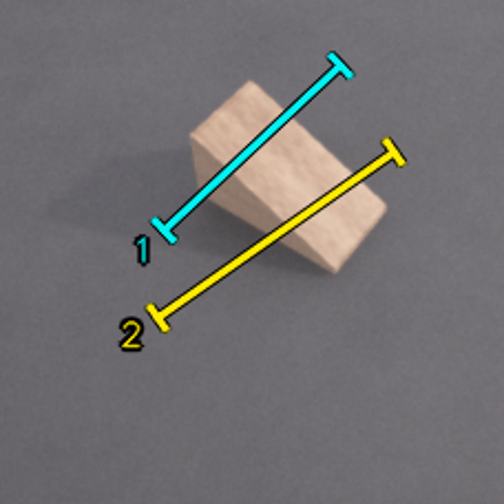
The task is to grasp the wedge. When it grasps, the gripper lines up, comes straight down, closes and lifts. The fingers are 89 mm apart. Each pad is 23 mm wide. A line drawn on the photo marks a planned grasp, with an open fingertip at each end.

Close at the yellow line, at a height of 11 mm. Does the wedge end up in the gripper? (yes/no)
yes
